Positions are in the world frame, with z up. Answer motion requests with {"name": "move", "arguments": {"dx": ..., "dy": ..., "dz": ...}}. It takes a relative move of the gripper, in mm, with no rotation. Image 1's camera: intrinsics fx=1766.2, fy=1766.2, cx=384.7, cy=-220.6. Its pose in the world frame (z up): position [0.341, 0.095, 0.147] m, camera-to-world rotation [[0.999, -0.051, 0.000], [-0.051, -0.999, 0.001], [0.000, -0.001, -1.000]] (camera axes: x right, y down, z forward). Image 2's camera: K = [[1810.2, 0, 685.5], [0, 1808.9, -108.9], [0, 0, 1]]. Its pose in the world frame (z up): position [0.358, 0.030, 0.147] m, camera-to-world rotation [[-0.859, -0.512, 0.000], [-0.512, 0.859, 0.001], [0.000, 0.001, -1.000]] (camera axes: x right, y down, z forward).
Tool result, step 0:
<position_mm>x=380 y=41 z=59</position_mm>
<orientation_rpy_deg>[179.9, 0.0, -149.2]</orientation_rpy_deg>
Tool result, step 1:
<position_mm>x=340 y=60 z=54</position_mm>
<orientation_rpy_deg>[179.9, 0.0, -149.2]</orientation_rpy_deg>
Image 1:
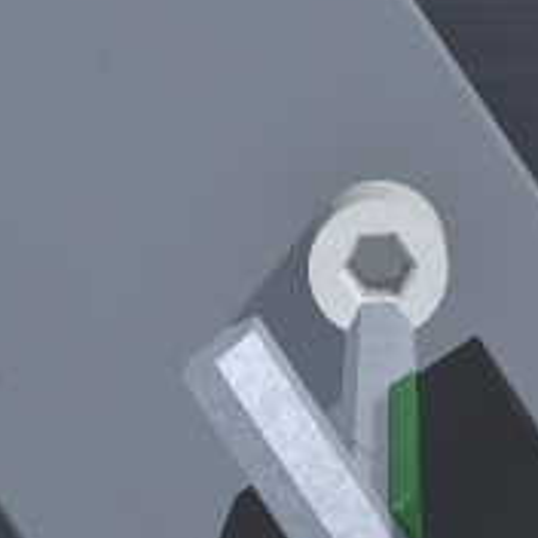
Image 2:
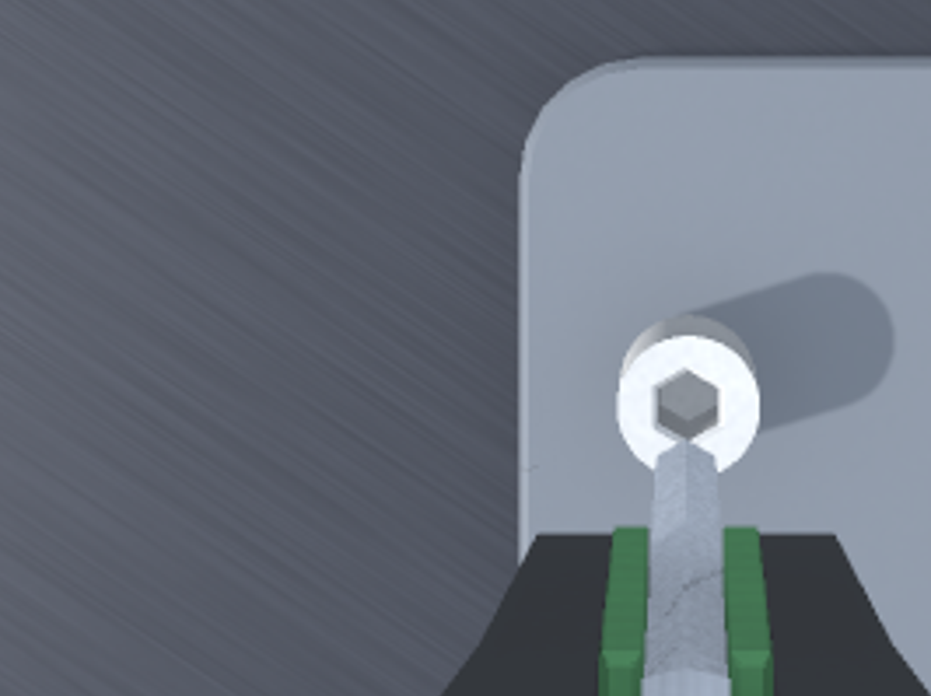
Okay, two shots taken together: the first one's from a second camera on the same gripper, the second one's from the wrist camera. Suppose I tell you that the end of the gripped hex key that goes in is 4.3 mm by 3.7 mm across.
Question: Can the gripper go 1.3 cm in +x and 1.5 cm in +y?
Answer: {"name": "move", "arguments": {"dx": 13, "dy": 15, "dz": 0}}
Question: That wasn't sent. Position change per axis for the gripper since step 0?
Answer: x=-40 y=19 z=-5
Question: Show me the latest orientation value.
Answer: [179.9, 0.0, -149.2]
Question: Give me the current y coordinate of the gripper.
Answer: 60 mm
